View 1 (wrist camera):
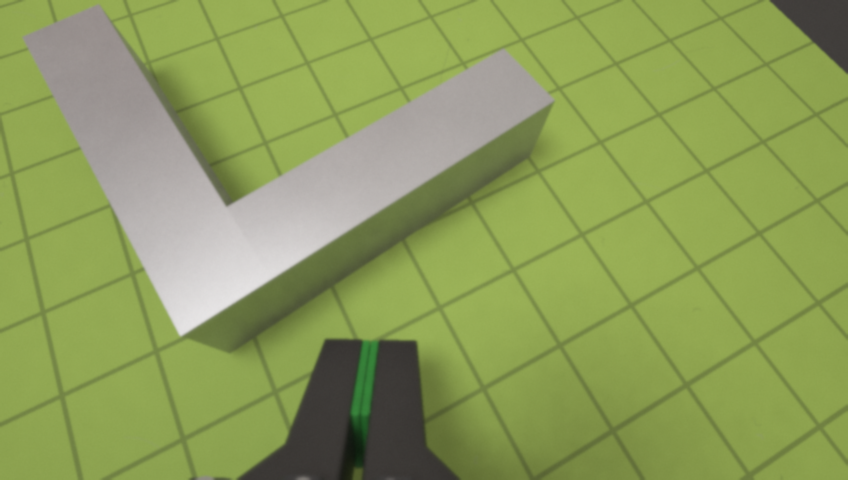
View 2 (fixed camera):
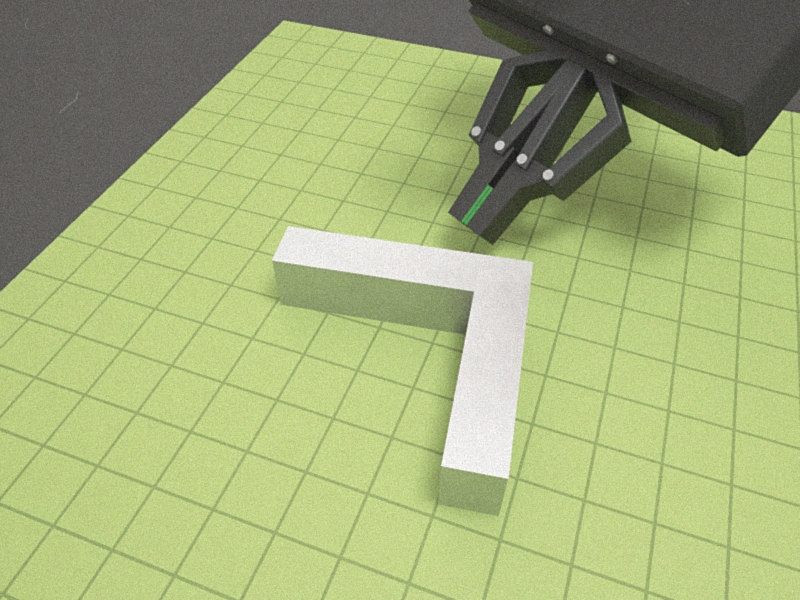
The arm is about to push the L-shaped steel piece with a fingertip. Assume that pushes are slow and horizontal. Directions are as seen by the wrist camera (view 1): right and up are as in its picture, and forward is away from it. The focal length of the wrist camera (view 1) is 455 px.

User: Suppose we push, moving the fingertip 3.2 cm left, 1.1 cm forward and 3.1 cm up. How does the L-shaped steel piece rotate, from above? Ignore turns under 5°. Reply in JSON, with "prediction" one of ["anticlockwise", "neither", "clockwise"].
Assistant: {"prediction": "clockwise"}
